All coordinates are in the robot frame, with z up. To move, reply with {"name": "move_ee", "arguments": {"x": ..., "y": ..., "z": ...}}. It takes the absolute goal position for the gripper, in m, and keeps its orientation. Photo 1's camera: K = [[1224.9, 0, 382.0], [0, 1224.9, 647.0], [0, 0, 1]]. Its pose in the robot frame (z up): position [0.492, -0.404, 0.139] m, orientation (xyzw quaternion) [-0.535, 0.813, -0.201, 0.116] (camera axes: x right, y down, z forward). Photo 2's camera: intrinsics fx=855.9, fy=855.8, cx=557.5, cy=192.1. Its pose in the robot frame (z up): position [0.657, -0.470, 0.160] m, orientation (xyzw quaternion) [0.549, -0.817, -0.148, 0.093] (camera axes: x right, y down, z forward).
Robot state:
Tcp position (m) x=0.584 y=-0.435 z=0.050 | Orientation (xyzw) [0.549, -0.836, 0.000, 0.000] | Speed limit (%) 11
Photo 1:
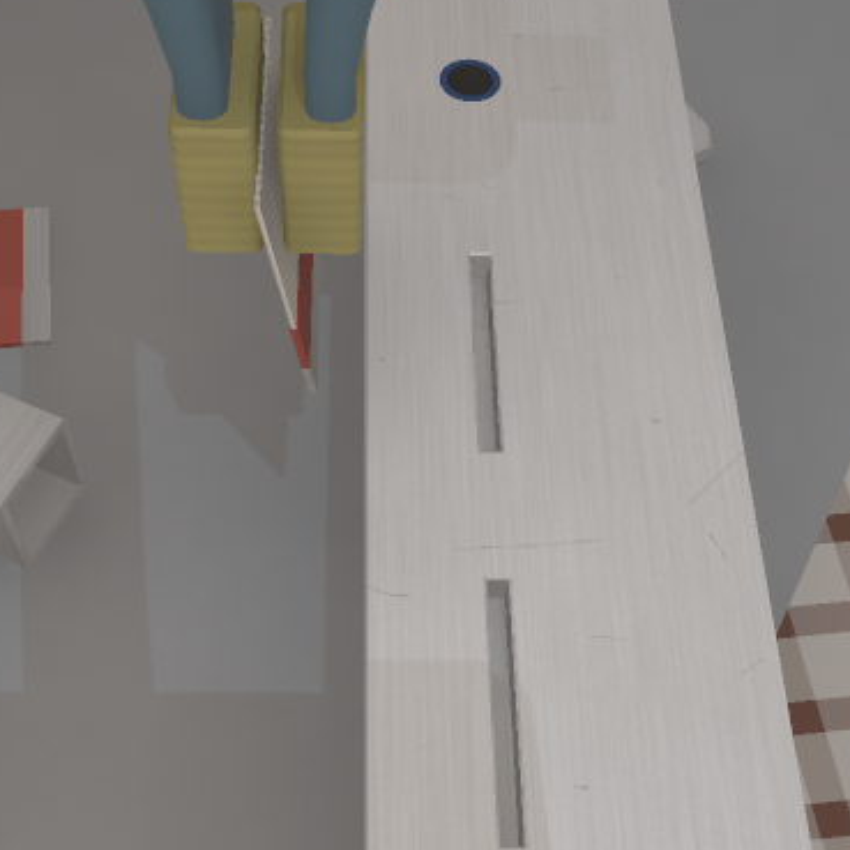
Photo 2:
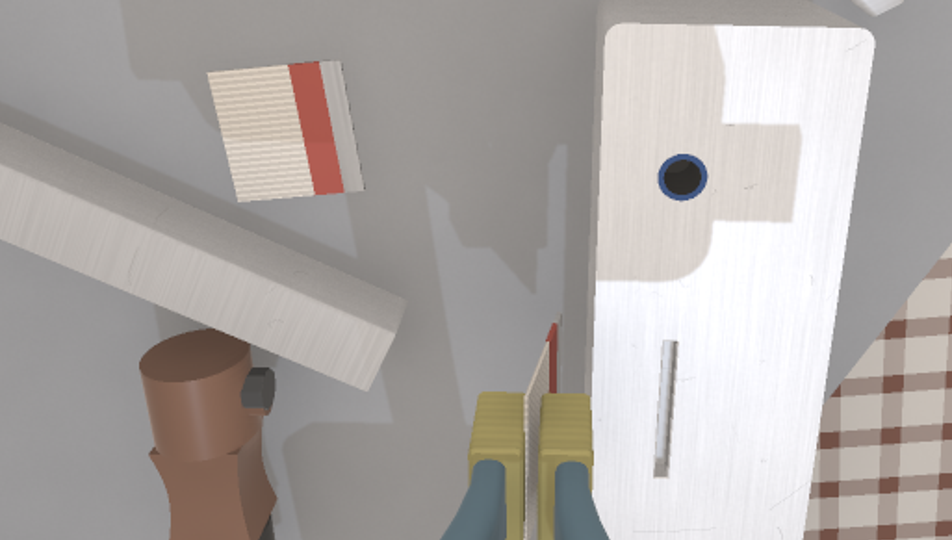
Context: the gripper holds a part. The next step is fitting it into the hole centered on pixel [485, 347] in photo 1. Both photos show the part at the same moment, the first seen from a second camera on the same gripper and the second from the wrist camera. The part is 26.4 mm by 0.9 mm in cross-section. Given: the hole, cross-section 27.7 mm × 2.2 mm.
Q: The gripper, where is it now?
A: x=0.584 y=-0.435 z=0.050
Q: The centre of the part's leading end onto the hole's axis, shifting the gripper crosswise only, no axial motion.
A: {"name": "move_ee", "arguments": {"x": 0.571, "y": -0.450, "z": 0.050}}
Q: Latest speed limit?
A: 11%
